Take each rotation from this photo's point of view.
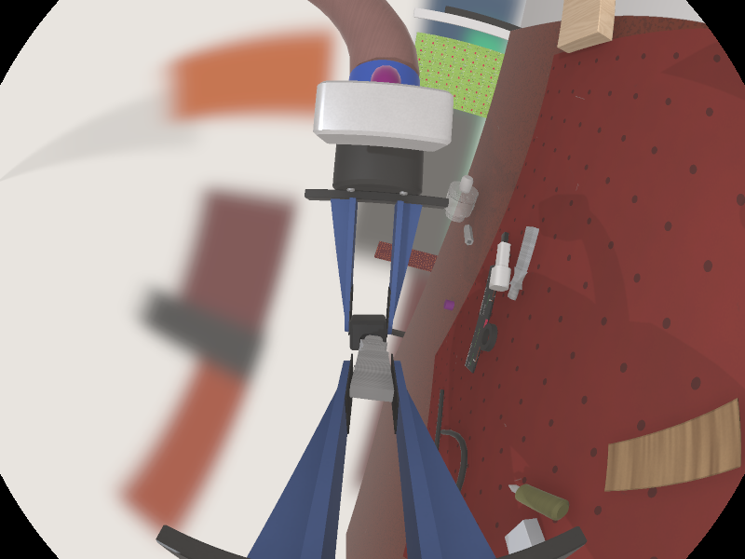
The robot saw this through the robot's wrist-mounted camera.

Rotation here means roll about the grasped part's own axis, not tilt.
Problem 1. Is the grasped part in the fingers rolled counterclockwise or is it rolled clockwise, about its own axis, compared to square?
Clockwise

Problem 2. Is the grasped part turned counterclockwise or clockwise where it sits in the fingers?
Clockwise
